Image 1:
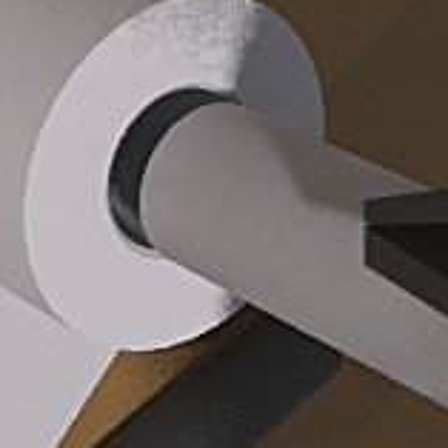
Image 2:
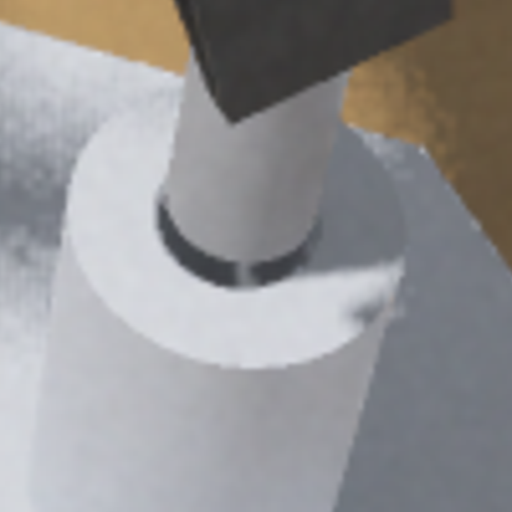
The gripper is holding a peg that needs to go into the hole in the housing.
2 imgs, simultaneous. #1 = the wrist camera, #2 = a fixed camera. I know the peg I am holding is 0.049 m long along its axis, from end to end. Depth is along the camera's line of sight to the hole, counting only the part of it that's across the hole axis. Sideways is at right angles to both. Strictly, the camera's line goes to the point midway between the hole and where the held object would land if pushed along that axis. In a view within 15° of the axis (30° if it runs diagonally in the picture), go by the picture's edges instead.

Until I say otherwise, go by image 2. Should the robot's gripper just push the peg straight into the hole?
Yes. It's lined up and straight, so slide it straight in.
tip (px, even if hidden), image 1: (195, 177)
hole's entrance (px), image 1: (182, 170)
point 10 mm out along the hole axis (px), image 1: (264, 211)
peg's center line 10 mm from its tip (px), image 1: (279, 217)
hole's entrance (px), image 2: (236, 219)
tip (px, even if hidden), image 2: (238, 208)
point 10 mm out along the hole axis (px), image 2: (250, 151)
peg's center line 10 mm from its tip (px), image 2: (253, 138)
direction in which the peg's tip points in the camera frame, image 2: [0.04, 0.64, 0.76]
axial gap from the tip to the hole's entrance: 1.7 mm
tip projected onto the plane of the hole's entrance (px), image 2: (236, 219)
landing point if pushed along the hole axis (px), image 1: (182, 170)
